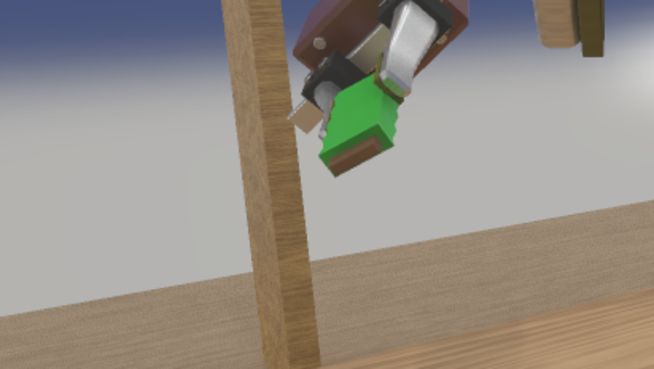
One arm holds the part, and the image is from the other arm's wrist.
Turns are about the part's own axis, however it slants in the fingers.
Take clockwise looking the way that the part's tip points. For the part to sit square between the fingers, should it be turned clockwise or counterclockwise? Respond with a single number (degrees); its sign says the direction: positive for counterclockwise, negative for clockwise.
-16

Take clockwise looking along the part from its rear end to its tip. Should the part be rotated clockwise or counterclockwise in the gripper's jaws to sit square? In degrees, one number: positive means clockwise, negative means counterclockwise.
16
